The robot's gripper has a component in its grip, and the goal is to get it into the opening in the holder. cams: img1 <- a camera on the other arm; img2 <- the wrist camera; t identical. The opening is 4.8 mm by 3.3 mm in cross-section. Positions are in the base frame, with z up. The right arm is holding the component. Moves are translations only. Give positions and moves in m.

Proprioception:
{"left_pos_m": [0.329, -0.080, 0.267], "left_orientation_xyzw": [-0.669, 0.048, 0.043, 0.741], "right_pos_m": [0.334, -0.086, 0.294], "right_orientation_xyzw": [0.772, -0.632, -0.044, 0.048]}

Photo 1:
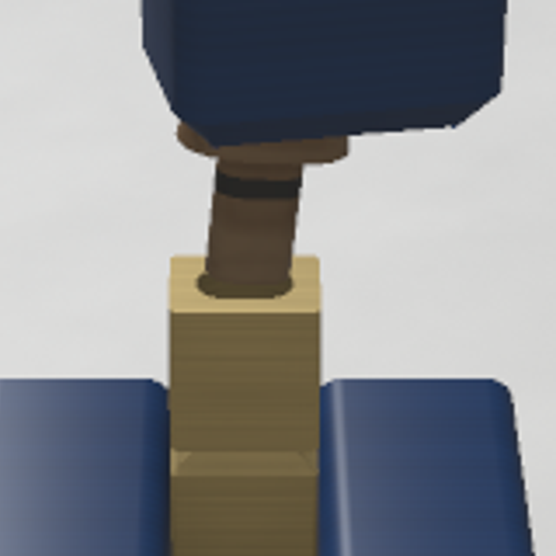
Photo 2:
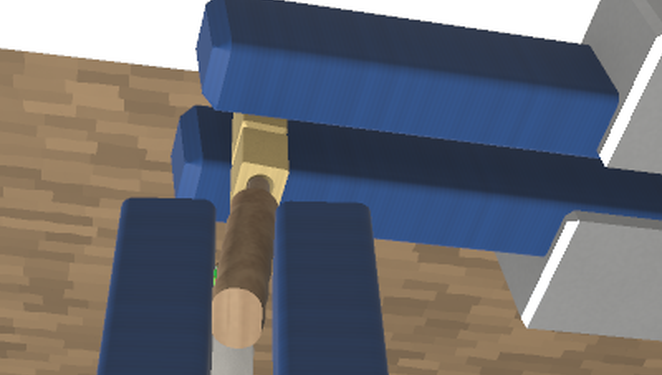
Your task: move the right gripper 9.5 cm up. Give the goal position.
[0.334, -0.086, 0.389]
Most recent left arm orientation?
[-0.669, 0.048, 0.043, 0.741]
